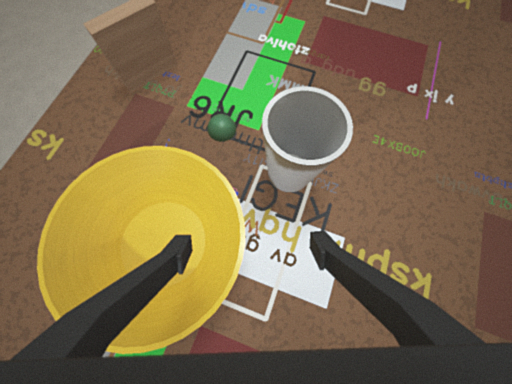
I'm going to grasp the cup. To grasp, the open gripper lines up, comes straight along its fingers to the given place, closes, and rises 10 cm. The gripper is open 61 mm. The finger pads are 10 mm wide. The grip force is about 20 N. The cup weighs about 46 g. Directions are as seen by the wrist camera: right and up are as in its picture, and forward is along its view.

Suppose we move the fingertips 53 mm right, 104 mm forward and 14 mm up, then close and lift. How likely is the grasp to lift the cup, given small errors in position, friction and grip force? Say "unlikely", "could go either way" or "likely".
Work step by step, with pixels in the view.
Open fingertips: (277, 204) and (341, 203)
Their height above the table: 6 mm
Way in: clear.
Between the pads: nothing. They close 11 mm to the side of it.
Answer: unlikely

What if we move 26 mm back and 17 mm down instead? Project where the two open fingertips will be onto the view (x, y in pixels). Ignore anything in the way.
(175, 297) and (323, 292)

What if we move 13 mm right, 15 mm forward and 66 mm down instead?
(220, 351) and (325, 347)
